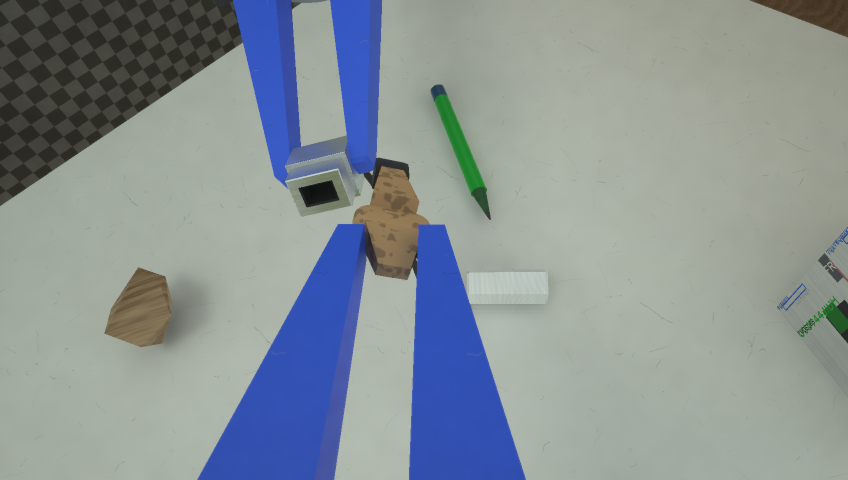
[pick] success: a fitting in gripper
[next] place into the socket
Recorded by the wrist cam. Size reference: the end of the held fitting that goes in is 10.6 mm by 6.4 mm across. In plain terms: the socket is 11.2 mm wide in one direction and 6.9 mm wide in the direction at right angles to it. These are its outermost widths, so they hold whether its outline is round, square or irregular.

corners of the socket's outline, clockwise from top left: [300, 189], [330, 181], [337, 198], [307, 205]

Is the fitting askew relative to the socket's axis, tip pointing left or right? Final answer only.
left

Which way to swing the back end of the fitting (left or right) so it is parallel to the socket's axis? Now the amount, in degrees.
left, 4°
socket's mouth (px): [319, 194]
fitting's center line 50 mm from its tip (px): [392, 251]

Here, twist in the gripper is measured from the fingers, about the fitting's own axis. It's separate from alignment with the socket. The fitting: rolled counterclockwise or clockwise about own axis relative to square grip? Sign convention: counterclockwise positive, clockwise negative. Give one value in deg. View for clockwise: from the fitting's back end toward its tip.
-14
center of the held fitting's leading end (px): [390, 166]

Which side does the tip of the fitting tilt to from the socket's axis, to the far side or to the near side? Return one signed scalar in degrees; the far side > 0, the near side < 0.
2
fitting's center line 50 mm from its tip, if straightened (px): [378, 255]
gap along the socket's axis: 5.5 mm
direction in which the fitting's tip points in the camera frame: [-0.06, -0.54, 0.84]

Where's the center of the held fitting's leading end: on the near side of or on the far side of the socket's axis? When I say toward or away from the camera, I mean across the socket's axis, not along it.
near side

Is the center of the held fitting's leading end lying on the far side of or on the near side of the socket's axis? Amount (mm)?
near side, 19.7 mm

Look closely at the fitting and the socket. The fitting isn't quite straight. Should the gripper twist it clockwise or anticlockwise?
anticlockwise
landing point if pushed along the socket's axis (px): [391, 159]
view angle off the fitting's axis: 25°
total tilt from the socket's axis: 4°
